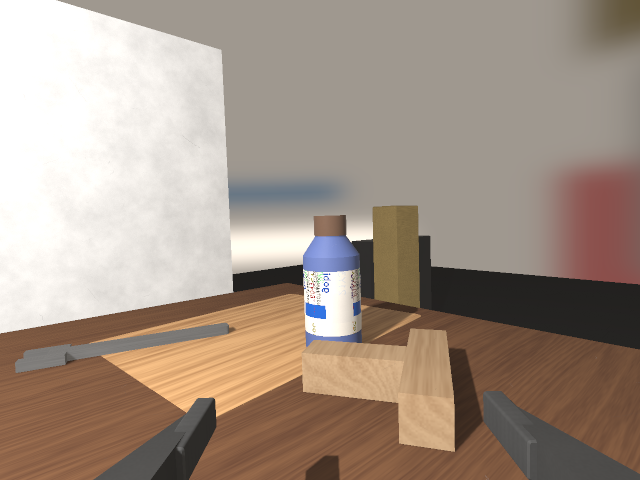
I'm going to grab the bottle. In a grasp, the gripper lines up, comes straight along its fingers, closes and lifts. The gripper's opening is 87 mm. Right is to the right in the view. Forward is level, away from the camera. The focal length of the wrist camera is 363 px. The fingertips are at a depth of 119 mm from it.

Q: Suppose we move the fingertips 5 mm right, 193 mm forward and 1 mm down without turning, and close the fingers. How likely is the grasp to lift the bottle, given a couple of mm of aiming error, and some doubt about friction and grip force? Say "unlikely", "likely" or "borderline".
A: likely

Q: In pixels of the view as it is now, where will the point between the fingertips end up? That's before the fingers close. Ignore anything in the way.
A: (336, 291)

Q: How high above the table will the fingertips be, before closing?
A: 47 mm
